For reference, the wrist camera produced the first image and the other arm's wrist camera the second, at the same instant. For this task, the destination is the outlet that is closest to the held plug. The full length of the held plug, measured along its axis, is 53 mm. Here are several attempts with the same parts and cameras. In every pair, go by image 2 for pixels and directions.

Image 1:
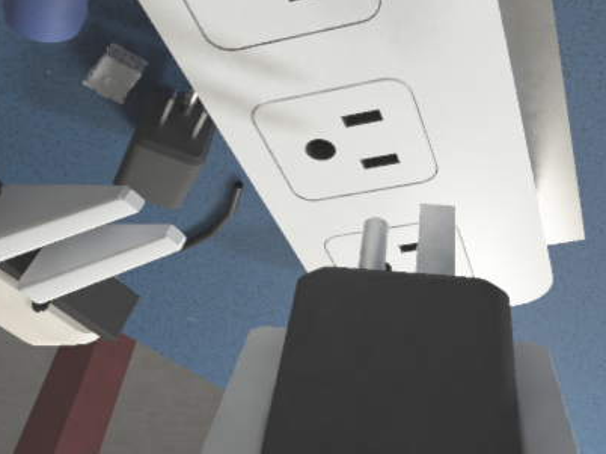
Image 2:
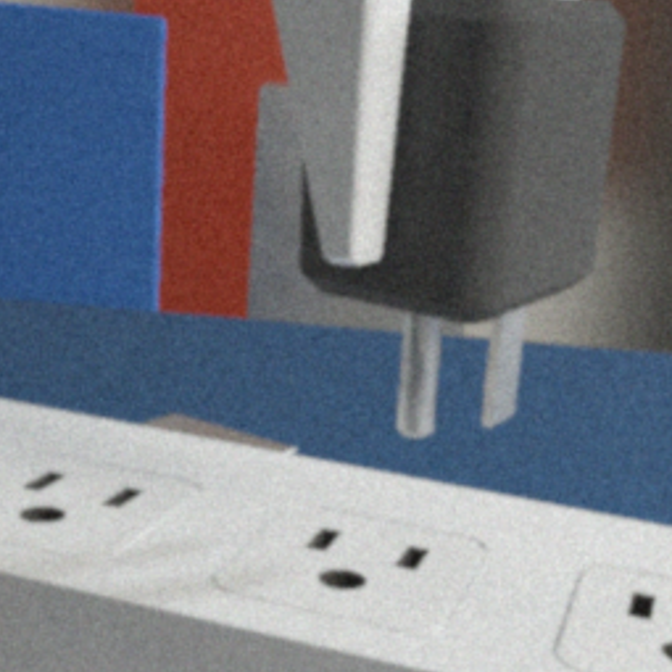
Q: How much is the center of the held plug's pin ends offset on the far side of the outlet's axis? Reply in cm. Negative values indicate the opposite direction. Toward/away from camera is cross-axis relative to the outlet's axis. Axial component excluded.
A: 0.93

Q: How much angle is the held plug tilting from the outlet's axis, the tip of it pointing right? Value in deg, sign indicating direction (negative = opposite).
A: 2.0

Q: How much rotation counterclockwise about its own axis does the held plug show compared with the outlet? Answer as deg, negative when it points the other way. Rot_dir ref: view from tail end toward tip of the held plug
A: -16.7

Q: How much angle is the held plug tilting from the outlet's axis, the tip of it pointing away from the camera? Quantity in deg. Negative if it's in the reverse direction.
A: 2.6

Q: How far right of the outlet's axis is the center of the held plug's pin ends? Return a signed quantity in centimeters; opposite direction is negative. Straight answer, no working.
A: 0.88
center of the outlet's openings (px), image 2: (356, 562)

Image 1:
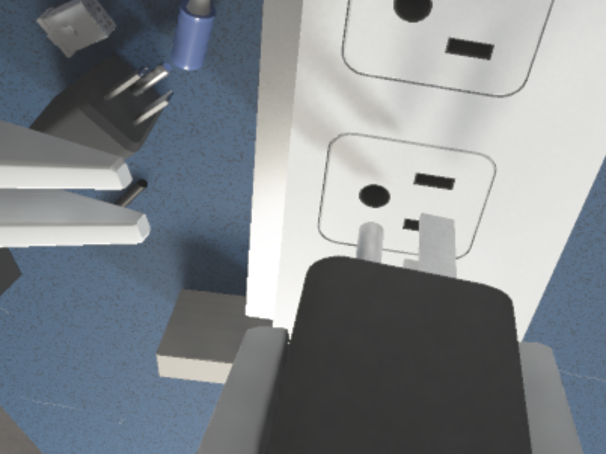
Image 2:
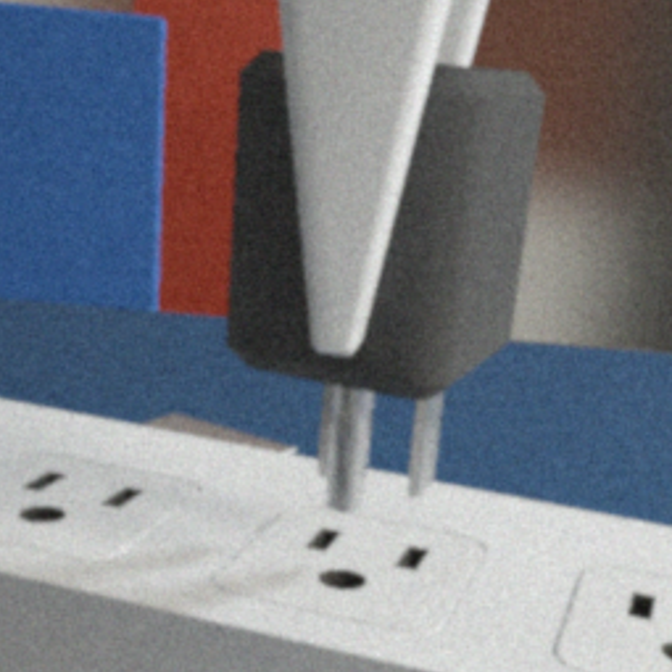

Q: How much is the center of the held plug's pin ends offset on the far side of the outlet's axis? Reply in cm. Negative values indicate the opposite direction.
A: 0.01

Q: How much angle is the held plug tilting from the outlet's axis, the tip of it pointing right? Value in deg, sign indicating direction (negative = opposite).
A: 0.0

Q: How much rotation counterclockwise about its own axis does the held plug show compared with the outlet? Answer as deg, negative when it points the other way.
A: -4.1

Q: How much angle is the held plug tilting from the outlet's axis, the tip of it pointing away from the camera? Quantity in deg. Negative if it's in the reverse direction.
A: 0.0

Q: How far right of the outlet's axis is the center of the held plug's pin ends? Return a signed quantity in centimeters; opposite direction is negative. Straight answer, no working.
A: -0.03
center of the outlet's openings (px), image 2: (356, 562)

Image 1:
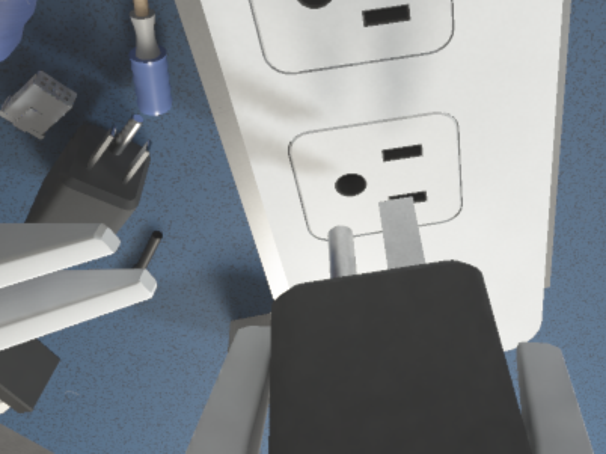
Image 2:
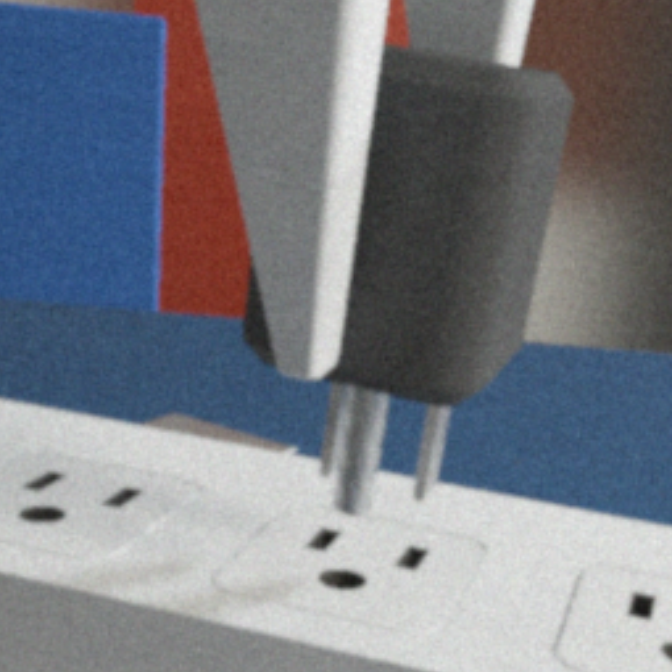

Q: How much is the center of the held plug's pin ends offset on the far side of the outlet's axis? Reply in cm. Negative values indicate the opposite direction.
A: -0.31

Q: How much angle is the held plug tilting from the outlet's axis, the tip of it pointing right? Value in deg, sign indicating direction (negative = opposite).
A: -3.5

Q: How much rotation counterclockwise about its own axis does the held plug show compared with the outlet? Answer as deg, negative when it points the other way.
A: -0.4

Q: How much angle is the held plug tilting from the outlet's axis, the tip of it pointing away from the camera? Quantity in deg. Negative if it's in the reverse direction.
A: 0.9

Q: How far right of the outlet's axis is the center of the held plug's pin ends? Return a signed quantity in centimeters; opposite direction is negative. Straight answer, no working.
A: 0.03
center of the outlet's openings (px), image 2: (356, 562)

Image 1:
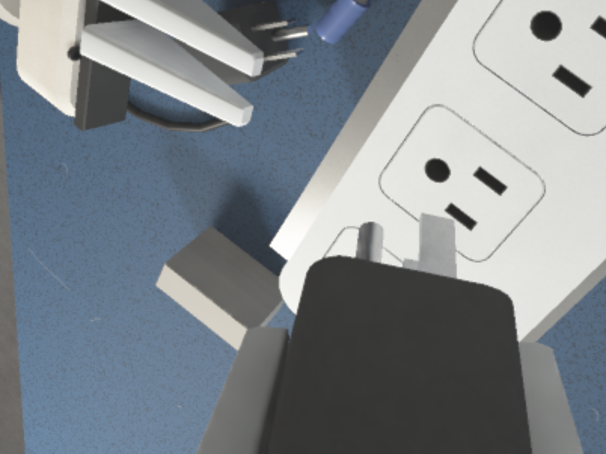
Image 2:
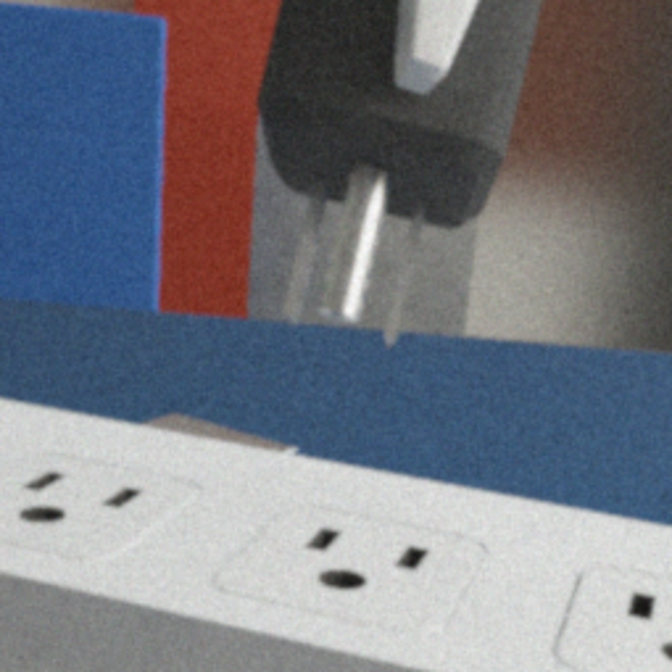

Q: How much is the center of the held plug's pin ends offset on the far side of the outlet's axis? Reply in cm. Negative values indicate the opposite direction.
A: -0.28

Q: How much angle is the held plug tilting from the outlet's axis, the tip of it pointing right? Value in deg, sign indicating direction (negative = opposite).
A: -8.3

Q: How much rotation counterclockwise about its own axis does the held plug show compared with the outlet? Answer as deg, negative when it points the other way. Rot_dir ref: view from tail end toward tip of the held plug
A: 14.2

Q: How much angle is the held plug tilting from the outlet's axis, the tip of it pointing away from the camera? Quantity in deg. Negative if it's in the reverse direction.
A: -21.9

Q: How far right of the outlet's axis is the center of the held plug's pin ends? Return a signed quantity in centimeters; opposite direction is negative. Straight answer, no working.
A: -0.49
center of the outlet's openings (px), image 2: (356, 562)

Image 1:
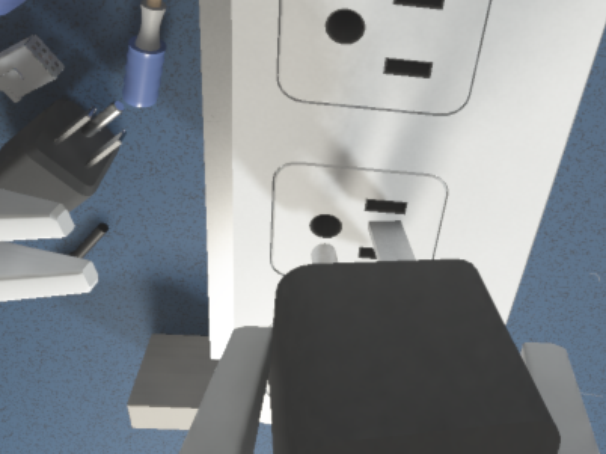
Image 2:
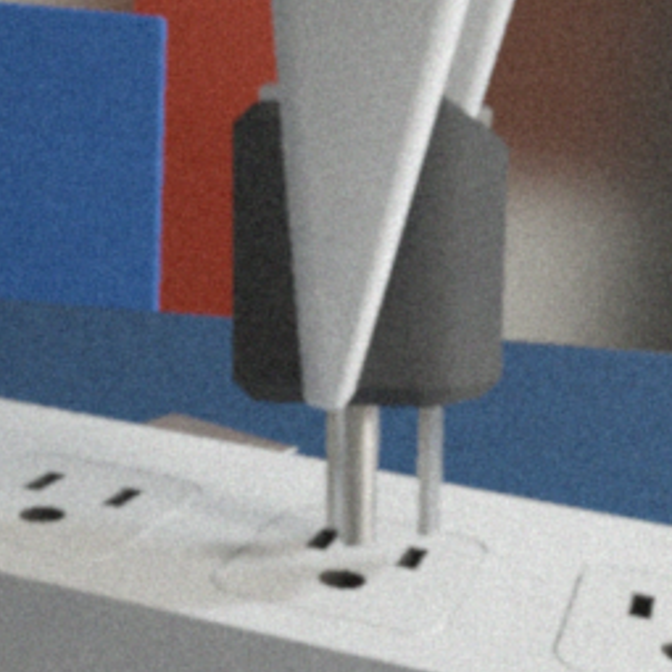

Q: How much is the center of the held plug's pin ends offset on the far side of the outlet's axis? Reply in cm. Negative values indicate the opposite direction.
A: -0.06

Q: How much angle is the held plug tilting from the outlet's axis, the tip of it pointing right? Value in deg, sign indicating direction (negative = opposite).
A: 4.7

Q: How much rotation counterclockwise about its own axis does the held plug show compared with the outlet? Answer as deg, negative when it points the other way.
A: -1.5

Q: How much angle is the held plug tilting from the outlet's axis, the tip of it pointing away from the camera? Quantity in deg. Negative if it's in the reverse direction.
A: -12.7

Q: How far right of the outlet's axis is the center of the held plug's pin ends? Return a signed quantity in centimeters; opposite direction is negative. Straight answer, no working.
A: 0.16
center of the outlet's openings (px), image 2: (356, 562)
